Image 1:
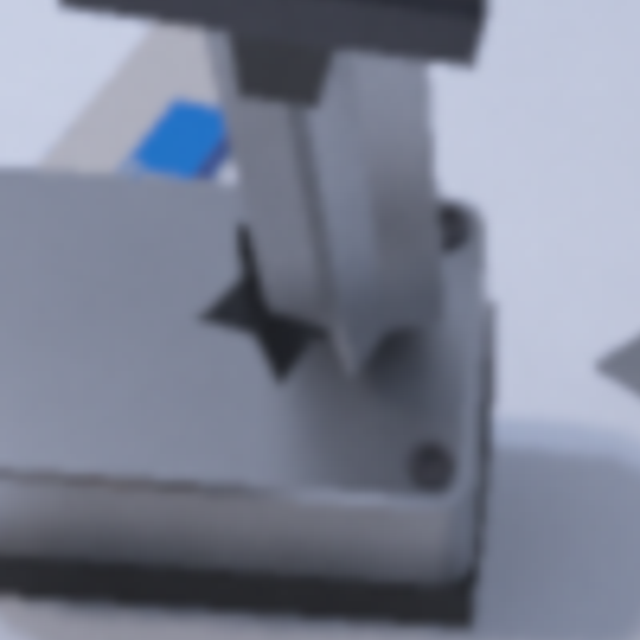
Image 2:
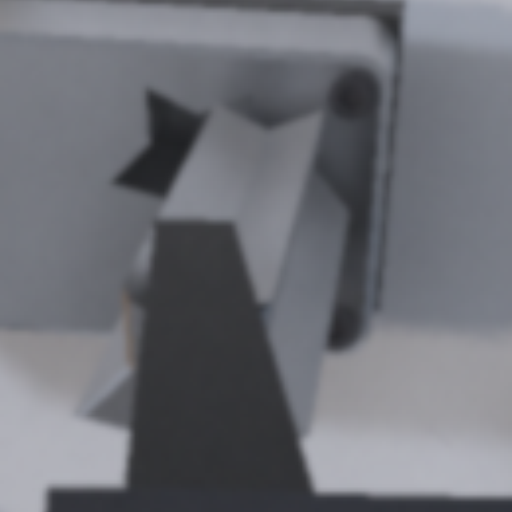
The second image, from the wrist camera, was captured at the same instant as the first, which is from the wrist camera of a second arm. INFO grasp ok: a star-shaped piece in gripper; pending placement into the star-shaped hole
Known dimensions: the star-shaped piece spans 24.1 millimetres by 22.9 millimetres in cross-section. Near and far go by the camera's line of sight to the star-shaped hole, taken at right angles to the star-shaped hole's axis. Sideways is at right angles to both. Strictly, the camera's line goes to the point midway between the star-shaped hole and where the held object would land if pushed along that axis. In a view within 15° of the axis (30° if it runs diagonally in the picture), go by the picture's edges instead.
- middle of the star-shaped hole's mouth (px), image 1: (286, 297)
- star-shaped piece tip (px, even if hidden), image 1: (360, 290)
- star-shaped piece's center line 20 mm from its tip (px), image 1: (348, 213)
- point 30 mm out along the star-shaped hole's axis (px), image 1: (260, 179)
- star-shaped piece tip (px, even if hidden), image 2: (265, 177)
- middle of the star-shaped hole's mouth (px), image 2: (195, 162)
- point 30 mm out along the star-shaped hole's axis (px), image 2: (167, 218)
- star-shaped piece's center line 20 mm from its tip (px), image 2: (252, 215)
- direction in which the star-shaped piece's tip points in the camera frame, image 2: [0.15, -0.33, 0.93]
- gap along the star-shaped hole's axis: 4.2 mm
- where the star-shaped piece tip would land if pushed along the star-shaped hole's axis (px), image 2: (268, 170)
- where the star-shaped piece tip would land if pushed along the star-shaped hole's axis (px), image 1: (362, 305)
